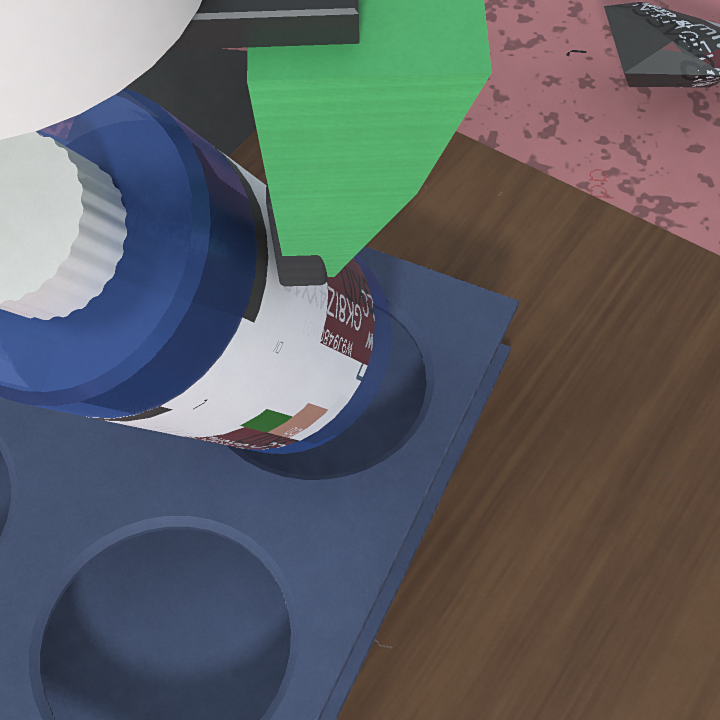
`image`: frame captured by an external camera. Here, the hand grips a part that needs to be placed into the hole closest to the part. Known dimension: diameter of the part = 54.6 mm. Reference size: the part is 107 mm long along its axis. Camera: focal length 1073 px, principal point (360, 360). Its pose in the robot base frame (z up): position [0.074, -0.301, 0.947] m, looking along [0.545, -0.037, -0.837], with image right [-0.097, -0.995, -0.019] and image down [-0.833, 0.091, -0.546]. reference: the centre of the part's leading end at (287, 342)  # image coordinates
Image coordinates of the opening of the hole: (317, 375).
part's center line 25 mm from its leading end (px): (242, 322)
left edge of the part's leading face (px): (195, 362)
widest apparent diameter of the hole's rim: 217 px
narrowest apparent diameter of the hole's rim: 183 px
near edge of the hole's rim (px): (329, 471)
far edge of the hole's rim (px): (307, 288)
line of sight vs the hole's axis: 32°
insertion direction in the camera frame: [0.02, 0.55, 0.84]
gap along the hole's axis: 16 mm
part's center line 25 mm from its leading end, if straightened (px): (279, 280)
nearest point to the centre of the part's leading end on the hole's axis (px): (314, 339)
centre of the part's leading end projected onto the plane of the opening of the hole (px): (292, 378)
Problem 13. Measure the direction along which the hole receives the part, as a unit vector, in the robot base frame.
[0.00, 0.00, -1.00]
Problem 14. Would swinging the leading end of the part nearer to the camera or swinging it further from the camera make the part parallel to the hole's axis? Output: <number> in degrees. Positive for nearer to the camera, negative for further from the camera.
20
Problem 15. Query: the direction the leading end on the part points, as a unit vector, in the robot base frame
[0.34, -0.36, -0.87]
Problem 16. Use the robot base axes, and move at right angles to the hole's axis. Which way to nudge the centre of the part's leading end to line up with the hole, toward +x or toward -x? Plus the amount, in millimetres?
0 mm
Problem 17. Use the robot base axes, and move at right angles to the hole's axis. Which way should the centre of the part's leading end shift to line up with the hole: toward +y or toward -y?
-y
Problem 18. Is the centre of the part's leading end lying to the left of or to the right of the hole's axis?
left
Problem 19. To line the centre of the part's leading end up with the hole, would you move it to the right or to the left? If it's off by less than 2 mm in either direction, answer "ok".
right
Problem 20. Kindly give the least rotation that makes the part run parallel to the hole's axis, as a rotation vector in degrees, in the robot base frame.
[21, 20, 0]
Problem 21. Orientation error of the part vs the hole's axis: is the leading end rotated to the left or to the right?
right
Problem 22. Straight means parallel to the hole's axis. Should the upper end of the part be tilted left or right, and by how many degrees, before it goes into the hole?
Right, 21 degrees
